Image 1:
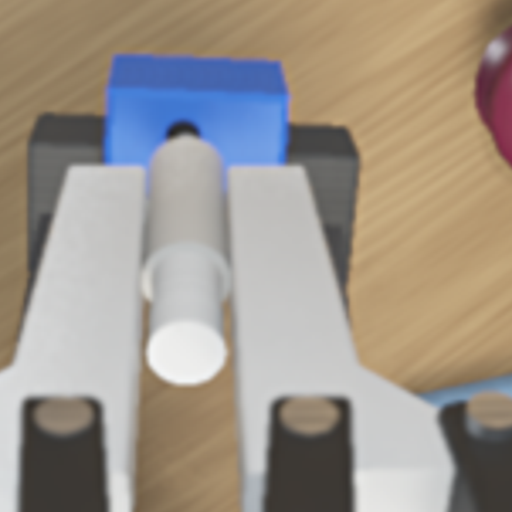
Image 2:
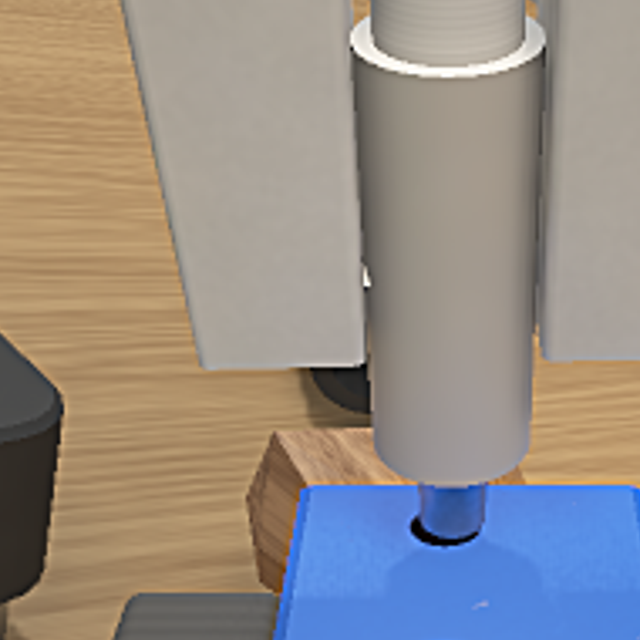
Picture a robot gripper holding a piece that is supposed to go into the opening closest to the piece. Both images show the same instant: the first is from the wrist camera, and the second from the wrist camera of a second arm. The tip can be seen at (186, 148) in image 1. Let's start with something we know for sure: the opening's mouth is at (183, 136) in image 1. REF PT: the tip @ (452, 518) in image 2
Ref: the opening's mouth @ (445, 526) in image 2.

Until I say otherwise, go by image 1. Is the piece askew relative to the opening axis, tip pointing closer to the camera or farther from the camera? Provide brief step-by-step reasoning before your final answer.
Tip at (186, 148)
30 mm back along its center line: (186, 281)
If it were straight, that would be at (187, 251)
The difference has a component of 30.6 px farther from the camera
At about 8.67 px/mm, that's 30.6 / 8.67 = 3.5 mm
Its rear end leans asin(3.5 / 30) = 7° that way, so its tip points closer to the camera
Answer: closer

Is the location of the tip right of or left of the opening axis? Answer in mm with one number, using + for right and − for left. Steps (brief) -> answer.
Tip at (186, 148), opening at (183, 136)
Gap along the axis ≈ 1.4 mm
Pushed straight in, it lands at (186, 144)
Its miss has a component of 3.3 px right
Scale that way ≈ 7.93 px/mm
Offset = 3.3 / 7.93 = 0.4 mm
Answer: 0.4

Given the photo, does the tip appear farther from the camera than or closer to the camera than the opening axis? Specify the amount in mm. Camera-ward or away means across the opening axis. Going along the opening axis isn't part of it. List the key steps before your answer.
Image 1: tip at (186, 148), opening at (183, 136)
Image 2: tip at (452, 518), opening at (445, 526)
Let g be the gap along the axis, d the offset away from image 1's camera, and s the offset to the right in image 1
s ≈ 0.4 mm
In image 1 it looks 1.5 mm out along the axis: 0.34 g + 0.94 d = 1.5
In image 2 it looks 0.5 mm out along the axis: 0.84 g - 0.55 d + 0.02 s = 0.5
Solving: g = 1.3 mm, d = 1.1 mm
Answer: farther, 1.1 mm

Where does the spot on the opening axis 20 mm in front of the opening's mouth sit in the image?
(183, 198)

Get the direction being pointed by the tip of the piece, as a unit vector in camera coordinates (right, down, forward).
[0.00, -0.45, 0.89]

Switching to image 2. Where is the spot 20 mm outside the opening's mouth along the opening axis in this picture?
(441, 221)

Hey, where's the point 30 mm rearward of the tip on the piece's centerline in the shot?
(448, 32)

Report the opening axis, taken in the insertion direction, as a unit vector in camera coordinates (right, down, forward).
[0.00, 0.80, 0.60]

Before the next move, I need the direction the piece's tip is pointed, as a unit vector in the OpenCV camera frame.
[0.00, 0.73, 0.69]

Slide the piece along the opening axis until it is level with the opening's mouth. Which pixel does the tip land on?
(452, 536)

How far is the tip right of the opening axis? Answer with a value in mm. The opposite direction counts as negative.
0.5

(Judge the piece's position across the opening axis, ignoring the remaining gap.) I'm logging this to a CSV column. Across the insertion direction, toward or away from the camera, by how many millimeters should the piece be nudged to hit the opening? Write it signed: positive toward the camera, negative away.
-1.1

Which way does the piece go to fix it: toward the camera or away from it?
Away from the camera, 1.1 mm.
